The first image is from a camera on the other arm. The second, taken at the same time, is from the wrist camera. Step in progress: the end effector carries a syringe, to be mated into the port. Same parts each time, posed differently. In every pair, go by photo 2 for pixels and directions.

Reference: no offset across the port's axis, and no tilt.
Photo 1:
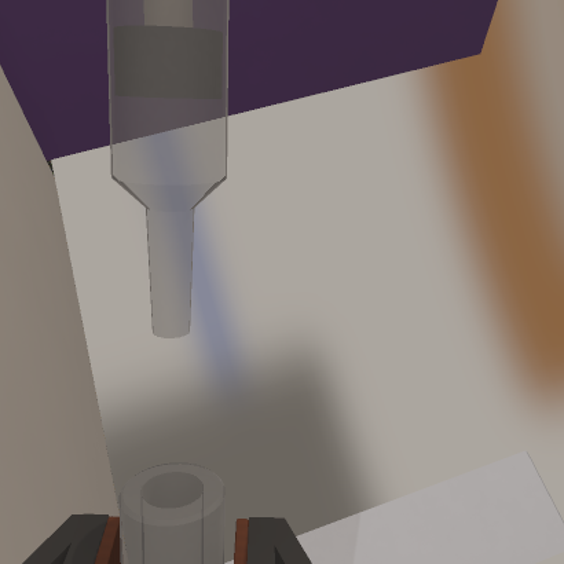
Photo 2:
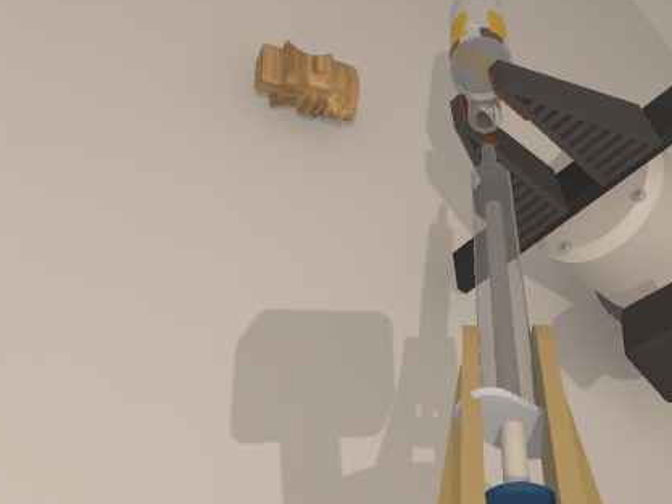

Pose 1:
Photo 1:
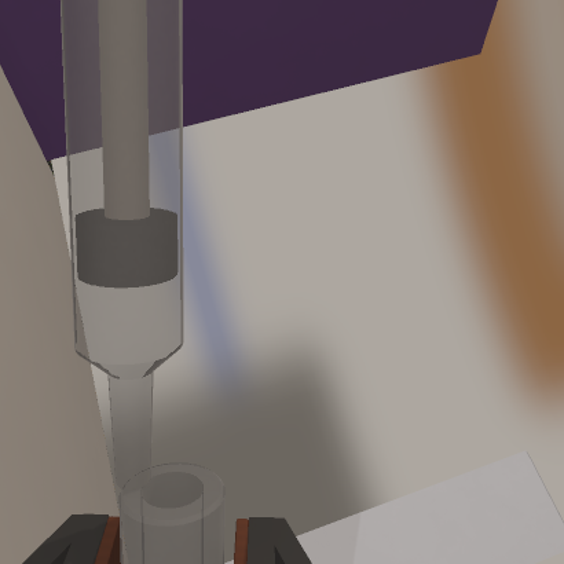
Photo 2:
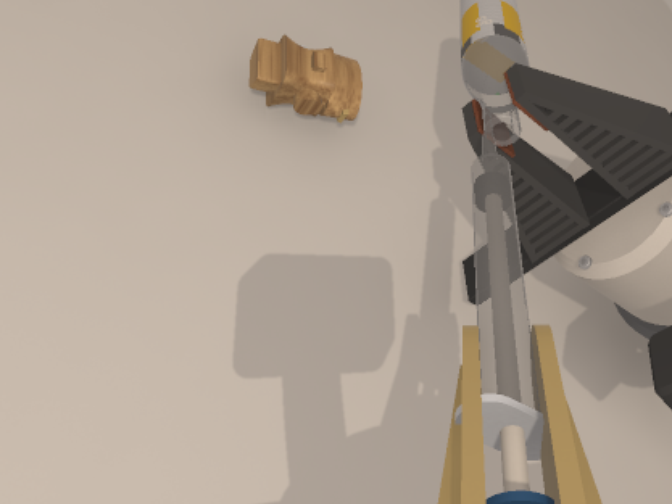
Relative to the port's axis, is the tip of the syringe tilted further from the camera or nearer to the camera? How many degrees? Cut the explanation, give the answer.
0°
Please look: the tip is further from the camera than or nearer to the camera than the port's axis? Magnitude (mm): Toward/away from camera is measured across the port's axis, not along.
1.5 mm further
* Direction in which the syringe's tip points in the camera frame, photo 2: [0.01, -0.56, 0.83]

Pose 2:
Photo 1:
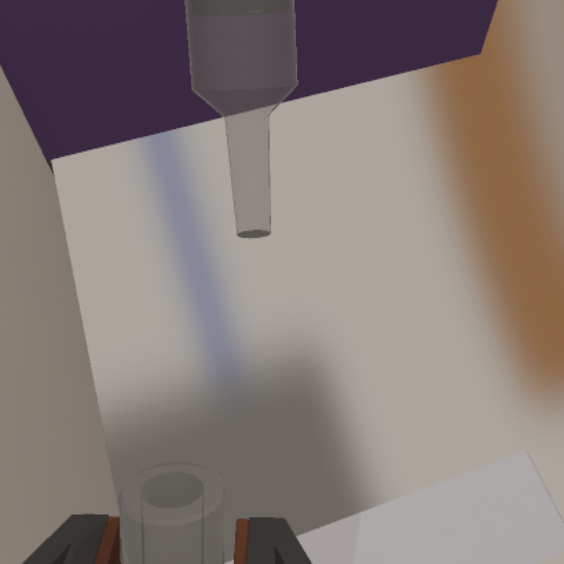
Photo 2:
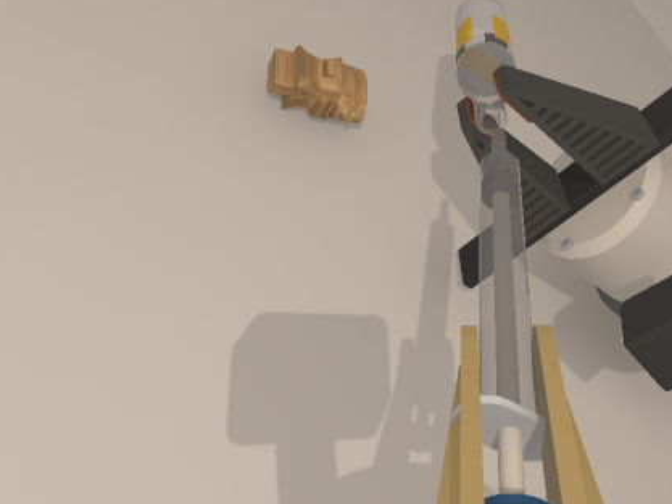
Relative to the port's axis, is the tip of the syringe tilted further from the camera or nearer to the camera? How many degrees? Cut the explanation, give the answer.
4° nearer
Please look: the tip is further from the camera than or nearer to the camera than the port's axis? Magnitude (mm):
10.9 mm nearer
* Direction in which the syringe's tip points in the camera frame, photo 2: [0.05, -0.57, 0.82]
